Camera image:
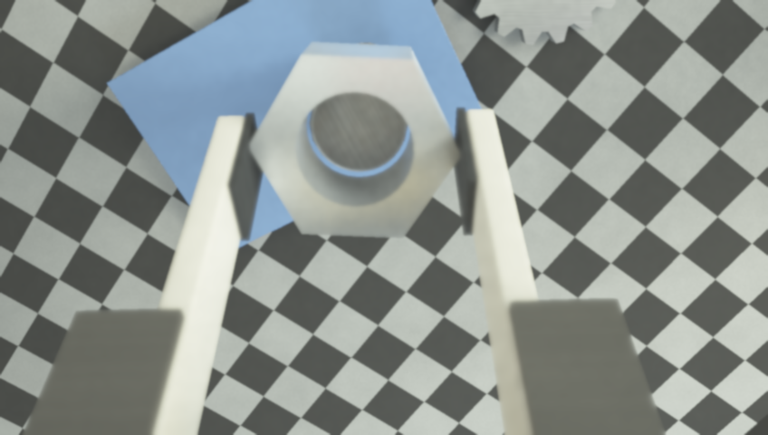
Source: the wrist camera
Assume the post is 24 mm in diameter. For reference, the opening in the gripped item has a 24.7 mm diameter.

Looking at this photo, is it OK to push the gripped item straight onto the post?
Yes. It's lined up and straight, so slide it straight on.
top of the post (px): (358, 126)
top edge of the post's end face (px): (358, 81)
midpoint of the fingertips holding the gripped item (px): (357, 137)
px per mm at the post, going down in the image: 4.1
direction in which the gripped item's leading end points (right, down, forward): [0.00, -0.37, 0.93]
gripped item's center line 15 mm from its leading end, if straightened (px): (356, 144)
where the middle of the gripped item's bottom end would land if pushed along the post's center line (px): (358, 125)
